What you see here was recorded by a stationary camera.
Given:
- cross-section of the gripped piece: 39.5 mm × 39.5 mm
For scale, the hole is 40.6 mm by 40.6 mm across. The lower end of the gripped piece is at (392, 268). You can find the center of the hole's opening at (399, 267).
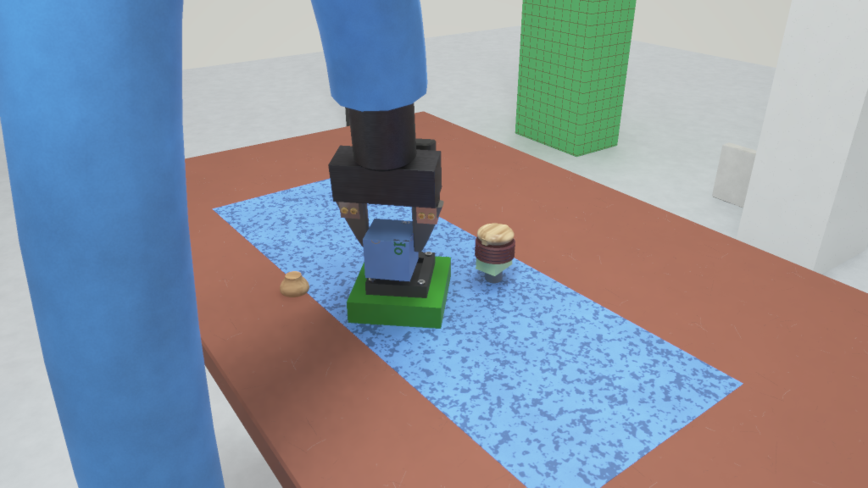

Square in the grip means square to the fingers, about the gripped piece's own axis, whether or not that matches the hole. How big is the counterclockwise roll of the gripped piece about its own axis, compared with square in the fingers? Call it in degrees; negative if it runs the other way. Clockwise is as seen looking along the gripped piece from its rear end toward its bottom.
0

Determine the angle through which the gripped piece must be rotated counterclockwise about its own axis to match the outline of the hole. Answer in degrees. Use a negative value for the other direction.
+3

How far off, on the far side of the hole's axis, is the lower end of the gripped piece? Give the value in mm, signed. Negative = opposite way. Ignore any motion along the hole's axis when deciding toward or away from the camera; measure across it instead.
-15

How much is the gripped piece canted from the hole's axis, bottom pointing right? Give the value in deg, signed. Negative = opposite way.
0
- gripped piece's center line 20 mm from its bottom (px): (391, 248)
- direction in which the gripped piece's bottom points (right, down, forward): [0.01, 0.87, 0.49]
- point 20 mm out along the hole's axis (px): (398, 248)
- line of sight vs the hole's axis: 61°
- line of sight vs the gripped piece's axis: 59°
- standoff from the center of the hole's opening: 8 mm
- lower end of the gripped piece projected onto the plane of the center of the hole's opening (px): (392, 275)
